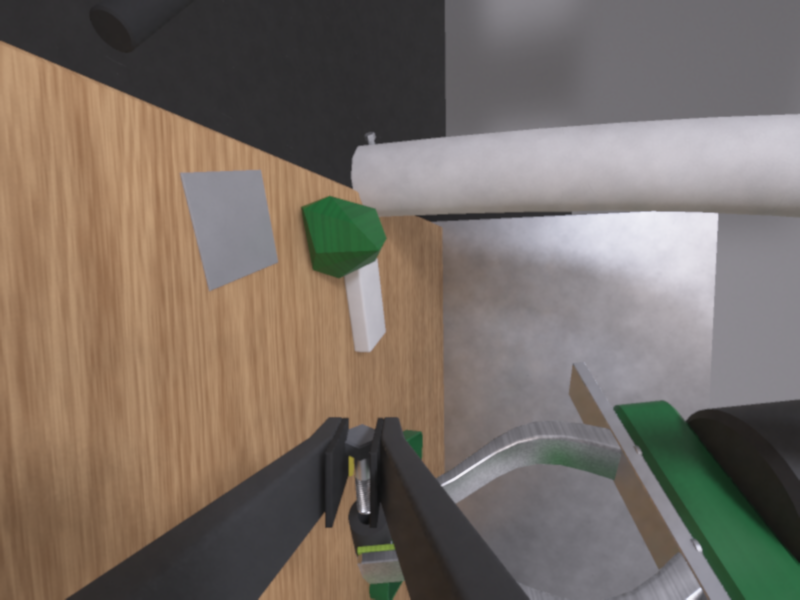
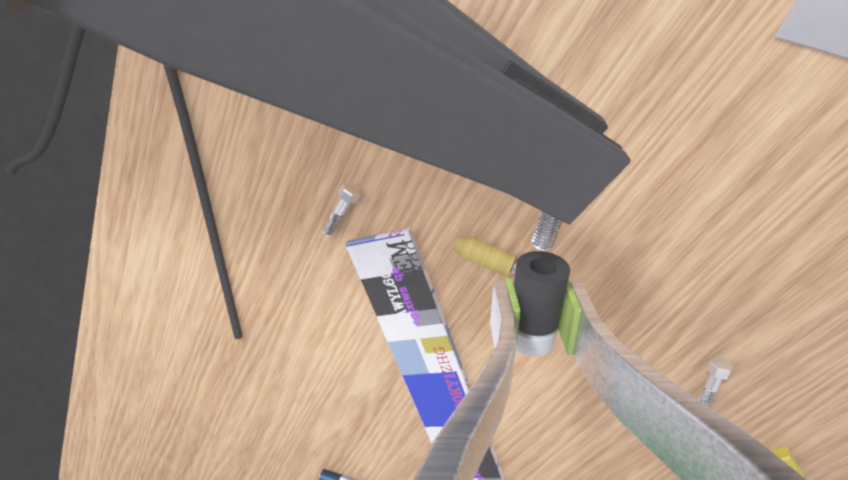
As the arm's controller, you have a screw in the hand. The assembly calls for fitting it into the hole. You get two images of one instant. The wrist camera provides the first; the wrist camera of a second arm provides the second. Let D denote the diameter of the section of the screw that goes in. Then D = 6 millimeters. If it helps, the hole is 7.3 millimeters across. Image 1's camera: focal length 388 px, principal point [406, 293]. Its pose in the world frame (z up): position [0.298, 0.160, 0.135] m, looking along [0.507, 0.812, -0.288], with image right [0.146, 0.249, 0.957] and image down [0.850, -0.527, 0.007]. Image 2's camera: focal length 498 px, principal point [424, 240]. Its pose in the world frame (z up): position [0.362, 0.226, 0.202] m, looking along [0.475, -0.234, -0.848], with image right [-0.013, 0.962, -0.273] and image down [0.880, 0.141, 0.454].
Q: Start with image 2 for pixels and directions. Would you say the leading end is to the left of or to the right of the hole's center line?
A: Left
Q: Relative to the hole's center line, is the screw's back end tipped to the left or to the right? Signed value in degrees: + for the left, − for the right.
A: -10
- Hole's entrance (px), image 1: [368, 514]
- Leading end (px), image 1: [365, 506]
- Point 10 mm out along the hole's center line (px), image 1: [365, 497]
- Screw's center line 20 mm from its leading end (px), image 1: [362, 461]
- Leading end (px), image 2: [541, 244]
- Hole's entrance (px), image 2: [543, 266]
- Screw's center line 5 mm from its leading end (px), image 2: [547, 228]
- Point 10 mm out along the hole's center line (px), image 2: [548, 235]
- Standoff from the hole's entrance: 7 mm
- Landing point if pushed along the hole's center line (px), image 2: [537, 266]
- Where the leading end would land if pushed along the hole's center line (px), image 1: [367, 518]
